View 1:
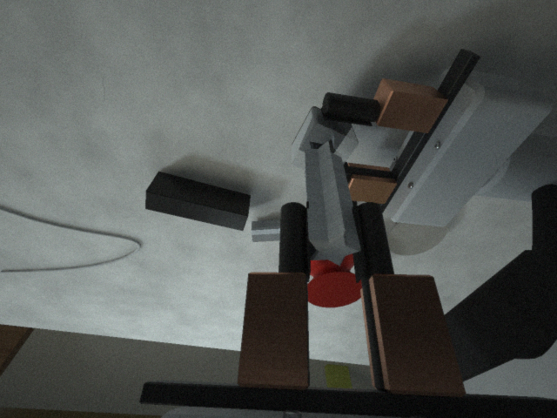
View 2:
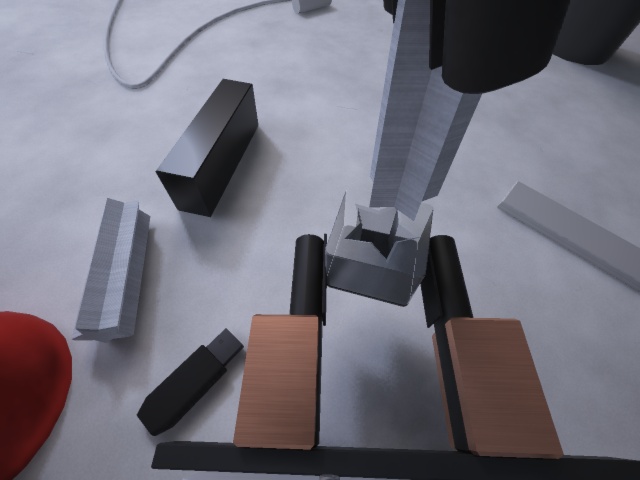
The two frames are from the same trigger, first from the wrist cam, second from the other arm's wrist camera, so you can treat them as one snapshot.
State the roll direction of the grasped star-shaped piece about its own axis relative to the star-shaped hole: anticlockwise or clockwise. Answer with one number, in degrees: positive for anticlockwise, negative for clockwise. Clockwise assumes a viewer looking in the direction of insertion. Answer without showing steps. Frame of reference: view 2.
11

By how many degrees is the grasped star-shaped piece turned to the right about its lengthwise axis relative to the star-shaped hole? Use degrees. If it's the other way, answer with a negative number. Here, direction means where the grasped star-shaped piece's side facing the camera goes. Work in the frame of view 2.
11

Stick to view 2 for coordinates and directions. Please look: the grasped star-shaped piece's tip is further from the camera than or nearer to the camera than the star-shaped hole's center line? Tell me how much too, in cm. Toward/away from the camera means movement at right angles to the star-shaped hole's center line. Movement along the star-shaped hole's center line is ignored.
0.56 cm further

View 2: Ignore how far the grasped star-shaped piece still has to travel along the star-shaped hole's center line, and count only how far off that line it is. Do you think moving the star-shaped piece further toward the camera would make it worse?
No

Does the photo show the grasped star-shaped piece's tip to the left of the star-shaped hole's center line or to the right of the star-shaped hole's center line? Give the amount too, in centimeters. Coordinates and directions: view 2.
0.29 cm right

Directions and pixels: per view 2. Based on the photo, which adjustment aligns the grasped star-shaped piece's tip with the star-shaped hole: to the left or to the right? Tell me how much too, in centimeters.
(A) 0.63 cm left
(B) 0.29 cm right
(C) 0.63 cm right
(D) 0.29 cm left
D

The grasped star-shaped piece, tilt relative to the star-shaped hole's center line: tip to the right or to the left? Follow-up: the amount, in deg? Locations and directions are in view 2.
0°
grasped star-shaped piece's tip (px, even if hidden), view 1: [321, 157]
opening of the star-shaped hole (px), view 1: [324, 154]
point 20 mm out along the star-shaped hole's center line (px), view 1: [327, 171]
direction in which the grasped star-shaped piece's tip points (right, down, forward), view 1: [0.05, -0.69, 0.72]
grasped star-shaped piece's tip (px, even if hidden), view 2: [399, 195]
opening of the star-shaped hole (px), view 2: [381, 227]
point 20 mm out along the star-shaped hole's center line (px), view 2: [391, 187]
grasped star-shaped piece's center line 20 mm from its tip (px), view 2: [413, 143]
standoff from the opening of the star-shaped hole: 1.21 cm
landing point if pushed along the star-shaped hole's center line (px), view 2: [392, 217]
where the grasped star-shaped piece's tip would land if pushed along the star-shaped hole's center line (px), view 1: [319, 147]
